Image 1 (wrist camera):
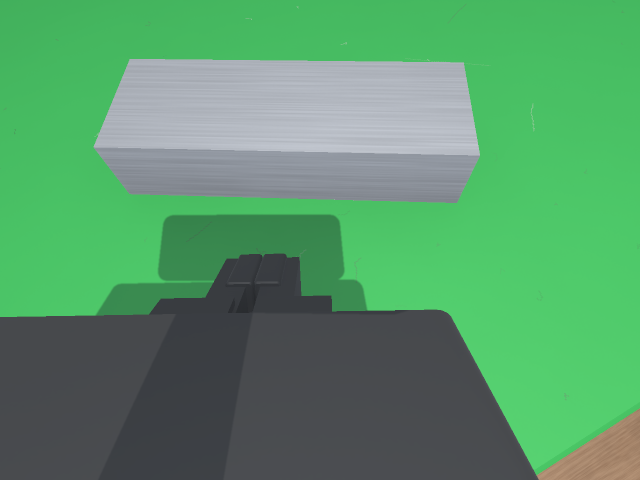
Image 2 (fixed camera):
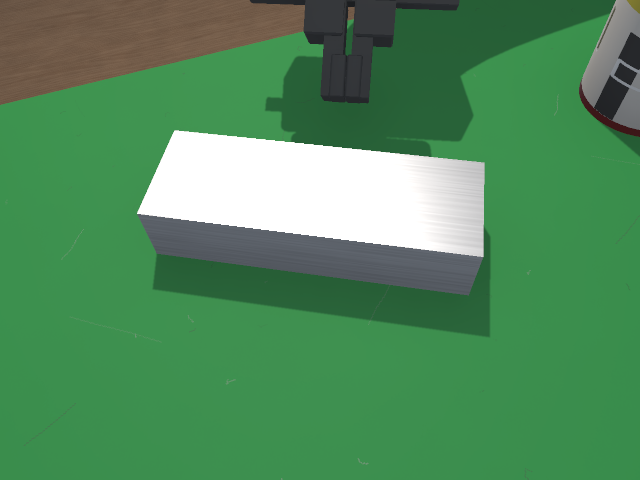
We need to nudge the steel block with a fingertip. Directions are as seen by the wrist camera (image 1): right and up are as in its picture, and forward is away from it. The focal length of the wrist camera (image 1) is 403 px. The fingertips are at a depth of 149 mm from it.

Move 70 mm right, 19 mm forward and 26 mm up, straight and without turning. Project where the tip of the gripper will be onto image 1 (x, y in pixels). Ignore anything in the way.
[439, 212]

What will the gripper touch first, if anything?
Nothing
